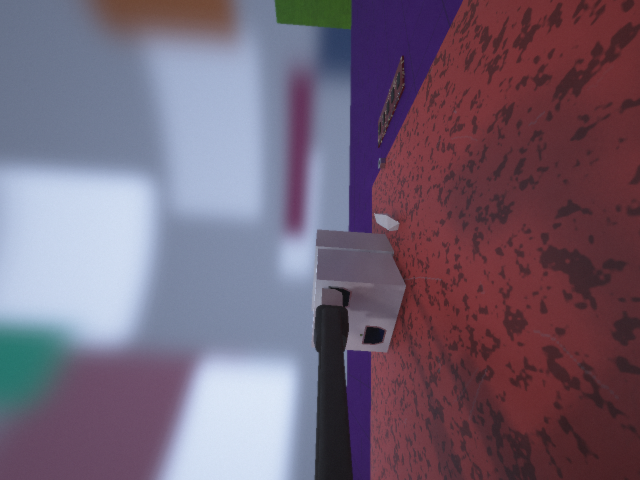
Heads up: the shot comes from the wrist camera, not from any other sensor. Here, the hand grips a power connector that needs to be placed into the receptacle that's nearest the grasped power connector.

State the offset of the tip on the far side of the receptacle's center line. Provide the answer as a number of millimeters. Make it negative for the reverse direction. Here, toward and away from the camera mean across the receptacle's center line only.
-0.9

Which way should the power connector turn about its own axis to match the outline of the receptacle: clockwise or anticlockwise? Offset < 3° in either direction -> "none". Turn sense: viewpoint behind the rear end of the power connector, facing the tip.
none

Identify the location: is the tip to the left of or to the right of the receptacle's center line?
Left
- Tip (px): (331,298)
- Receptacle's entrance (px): (339,298)
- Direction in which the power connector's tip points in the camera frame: [0.05, -0.49, 0.87]
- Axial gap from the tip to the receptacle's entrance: 0.6 mm
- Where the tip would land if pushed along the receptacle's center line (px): (331,297)
